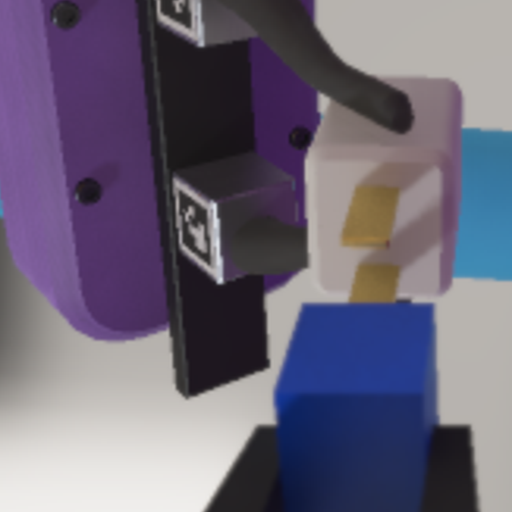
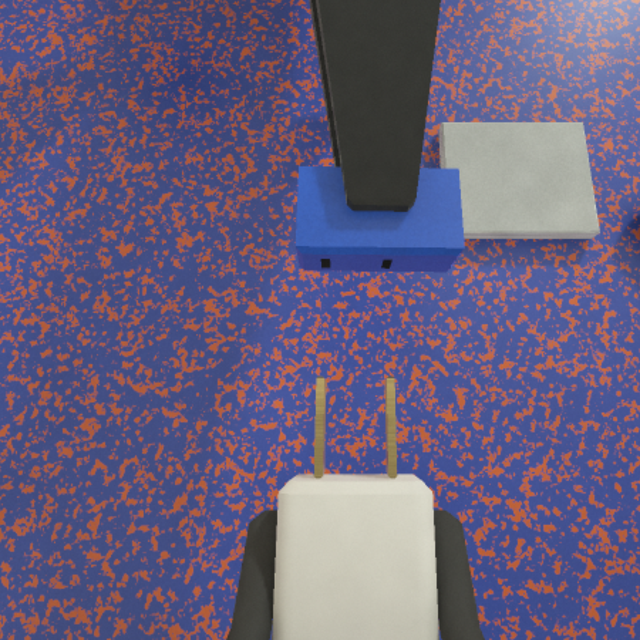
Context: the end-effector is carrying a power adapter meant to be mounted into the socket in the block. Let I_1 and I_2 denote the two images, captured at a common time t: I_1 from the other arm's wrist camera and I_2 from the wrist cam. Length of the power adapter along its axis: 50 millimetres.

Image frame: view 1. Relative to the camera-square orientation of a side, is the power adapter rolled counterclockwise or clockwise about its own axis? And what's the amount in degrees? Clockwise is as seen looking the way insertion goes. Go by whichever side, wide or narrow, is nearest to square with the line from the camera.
clockwise, 12.8°
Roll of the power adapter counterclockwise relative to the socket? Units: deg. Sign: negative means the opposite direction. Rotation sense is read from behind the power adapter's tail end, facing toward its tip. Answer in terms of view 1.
1.9
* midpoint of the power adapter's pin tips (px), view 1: [365, 286]
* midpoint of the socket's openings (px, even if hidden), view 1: [377, 388]
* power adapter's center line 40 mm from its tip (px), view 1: [394, 165]
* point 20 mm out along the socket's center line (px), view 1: [394, 300]
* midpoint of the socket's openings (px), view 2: [356, 263]
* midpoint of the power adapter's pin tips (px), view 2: [355, 377]
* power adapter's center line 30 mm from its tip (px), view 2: [355, 564]
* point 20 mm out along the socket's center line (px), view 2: [356, 362]
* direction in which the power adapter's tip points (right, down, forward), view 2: [0.00, -0.93, 0.37]
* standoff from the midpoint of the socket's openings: 23.3 mm
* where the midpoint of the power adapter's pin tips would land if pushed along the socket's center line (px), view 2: [355, 257]
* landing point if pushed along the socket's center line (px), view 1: [341, 385]
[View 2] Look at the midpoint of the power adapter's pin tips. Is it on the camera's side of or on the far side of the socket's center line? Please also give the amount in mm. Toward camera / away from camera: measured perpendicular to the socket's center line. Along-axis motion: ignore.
camera's side, 4.2 mm
